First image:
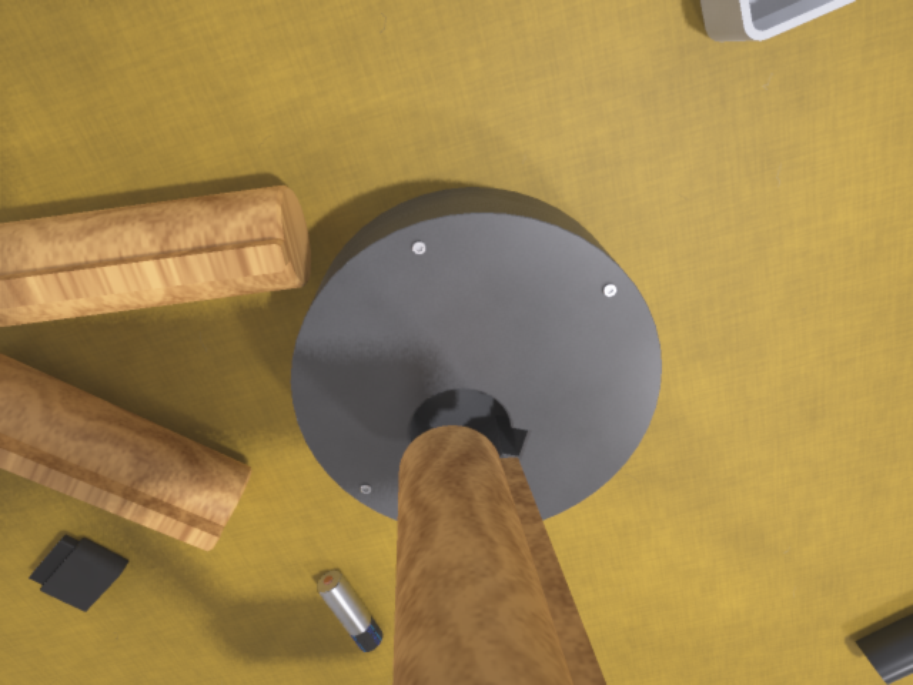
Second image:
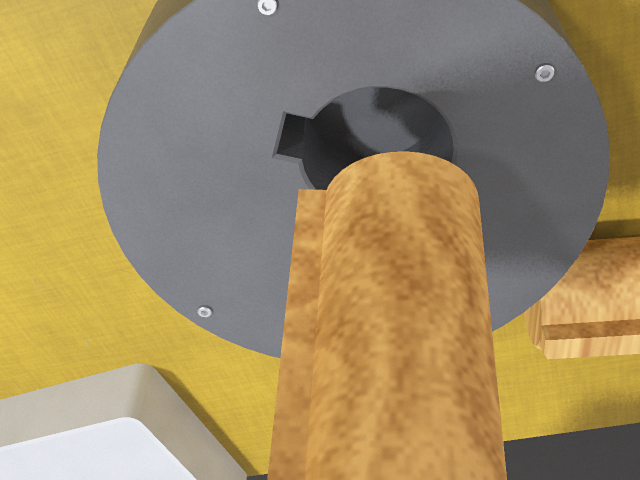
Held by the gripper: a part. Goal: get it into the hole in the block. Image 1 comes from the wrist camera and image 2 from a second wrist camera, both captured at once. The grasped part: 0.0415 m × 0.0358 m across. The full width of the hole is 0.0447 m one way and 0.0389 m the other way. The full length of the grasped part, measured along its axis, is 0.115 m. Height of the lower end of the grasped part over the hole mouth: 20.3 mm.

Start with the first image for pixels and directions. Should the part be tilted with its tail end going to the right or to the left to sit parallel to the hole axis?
Left

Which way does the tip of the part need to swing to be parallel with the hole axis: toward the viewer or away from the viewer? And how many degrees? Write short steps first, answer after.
If it were straight, the part would be seen about 39° from end-on
It's seen about 29° from end-on
Its tail end leans 39 - 29 = 10° toward the viewer, so its tip points away from the viewer
Final answer: 10° toward

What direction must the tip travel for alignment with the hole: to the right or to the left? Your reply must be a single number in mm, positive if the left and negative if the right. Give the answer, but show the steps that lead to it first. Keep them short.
Tip at (450, 471), hole at (460, 433)
Gap along the axis ≈ 20.3 mm
Pushed straight in, it lands at (448, 436)
Its miss has a component of 12.2 px to the left
Scale that way ≈ 2.63 px/mm
Offset = 12.2 / 2.63 = 4.6 mm
Final answer: -4.6

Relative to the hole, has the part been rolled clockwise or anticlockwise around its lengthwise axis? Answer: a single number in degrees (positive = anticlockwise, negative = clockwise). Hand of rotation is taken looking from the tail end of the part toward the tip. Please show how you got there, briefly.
Across its tip, its midline runs from (394, 474) to (505, 468)
Matched to the hole, that would run from (395, 461) to (503, 480)
So it's rolled about 14° anticlockwise
Final answer: 14

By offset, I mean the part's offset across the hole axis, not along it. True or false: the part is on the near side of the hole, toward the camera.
False

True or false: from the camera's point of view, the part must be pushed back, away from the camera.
False
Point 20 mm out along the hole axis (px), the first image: (463, 467)
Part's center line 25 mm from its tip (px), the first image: (455, 510)
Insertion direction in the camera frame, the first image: [-0.04, -0.45, 0.89]
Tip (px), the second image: (400, 202)
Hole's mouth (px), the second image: (377, 157)
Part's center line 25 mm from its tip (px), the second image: (401, 291)
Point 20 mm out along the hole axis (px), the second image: (380, 205)
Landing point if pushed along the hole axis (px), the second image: (395, 153)
